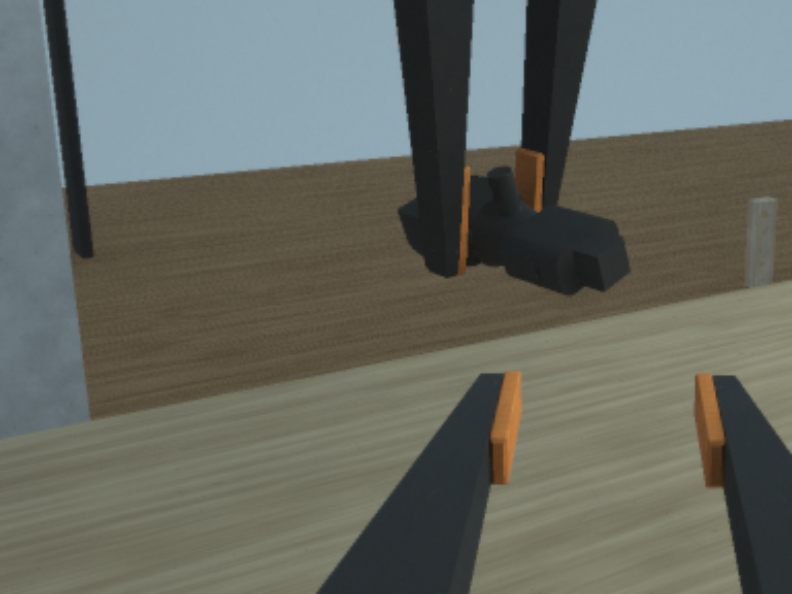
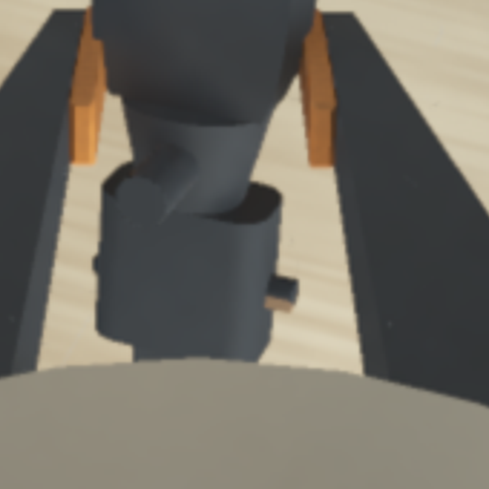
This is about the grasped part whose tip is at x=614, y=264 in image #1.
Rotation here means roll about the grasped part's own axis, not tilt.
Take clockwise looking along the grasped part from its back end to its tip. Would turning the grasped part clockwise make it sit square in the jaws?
no
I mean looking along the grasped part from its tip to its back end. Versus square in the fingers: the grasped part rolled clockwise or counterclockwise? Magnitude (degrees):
19.2° counterclockwise
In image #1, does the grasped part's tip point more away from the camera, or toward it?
toward
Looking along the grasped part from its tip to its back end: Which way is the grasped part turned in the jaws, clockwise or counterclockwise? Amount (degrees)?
19.2° counterclockwise
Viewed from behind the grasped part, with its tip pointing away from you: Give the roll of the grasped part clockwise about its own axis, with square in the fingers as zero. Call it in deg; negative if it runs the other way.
19.2
